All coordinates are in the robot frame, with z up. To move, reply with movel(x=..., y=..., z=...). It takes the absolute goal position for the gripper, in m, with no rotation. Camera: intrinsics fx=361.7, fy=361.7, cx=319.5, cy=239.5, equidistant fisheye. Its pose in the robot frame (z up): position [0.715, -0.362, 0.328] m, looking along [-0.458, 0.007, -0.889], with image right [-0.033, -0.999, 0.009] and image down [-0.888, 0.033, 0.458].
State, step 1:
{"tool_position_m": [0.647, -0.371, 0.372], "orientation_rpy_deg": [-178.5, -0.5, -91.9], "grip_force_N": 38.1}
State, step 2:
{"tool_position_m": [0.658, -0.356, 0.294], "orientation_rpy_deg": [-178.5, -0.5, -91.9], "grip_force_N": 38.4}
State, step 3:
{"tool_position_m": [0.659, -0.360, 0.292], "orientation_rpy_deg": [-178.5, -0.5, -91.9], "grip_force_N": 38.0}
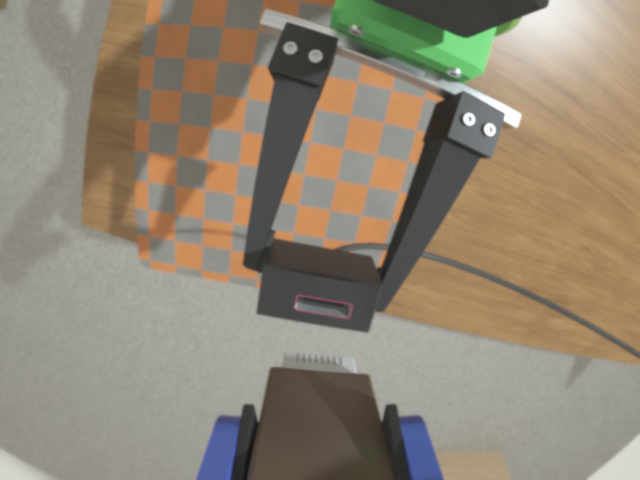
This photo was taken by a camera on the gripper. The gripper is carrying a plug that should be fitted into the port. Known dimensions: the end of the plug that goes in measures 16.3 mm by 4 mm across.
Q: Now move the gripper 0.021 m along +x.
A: movel(x=0.680, y=-0.360, z=0.292)
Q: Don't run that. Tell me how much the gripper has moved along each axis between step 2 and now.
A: [0.001, -0.004, -0.002]
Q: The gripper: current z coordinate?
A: 0.292
